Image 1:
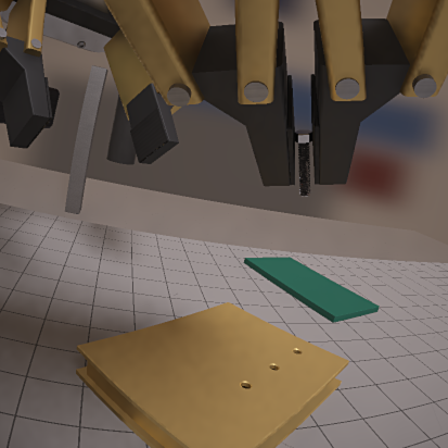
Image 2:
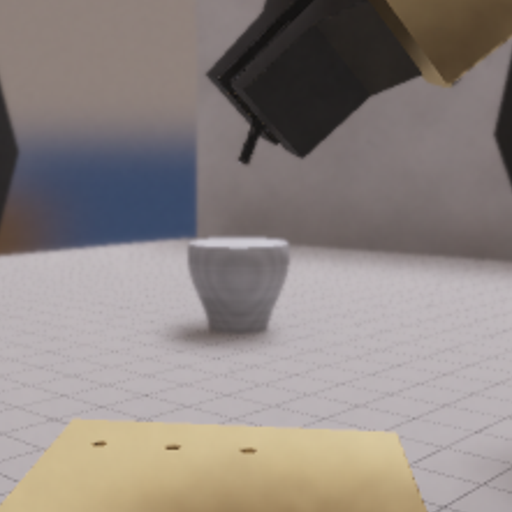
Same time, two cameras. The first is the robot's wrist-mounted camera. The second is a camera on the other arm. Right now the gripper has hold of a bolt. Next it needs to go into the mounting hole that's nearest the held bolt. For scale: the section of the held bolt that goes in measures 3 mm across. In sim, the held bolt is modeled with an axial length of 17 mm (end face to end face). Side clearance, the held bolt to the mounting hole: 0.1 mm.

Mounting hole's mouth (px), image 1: [246, 384]
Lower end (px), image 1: [305, 194]
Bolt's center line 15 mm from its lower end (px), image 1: [303, 139]
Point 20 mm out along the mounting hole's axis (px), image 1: [260, 332]
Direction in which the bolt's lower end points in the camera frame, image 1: [0.06, 0.96, 0.27]
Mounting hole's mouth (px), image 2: [247, 450]
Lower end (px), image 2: [243, 163]
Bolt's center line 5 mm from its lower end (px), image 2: [251, 141]
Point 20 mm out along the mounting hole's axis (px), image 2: [247, 359]
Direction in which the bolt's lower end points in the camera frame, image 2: [-0.32, 0.93, 0.19]
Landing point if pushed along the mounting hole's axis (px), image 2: [244, 447]
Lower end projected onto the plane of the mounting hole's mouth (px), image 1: [253, 387]
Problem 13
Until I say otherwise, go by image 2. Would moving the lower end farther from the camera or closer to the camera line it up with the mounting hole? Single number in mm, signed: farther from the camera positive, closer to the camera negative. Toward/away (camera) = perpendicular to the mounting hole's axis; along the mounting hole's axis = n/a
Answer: -2
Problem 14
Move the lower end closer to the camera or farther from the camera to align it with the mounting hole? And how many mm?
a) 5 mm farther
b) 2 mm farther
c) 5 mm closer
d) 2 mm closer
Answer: d
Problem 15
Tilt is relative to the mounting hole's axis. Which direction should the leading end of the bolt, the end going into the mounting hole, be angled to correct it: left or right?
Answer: right
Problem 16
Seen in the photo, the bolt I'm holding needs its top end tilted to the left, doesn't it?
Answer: Yes
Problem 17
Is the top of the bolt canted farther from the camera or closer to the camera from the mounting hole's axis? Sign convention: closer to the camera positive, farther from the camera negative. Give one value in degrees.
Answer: 7
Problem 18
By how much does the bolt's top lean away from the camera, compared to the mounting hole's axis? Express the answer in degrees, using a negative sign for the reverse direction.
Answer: -7
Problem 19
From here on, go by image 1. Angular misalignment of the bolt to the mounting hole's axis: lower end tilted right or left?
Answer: Right
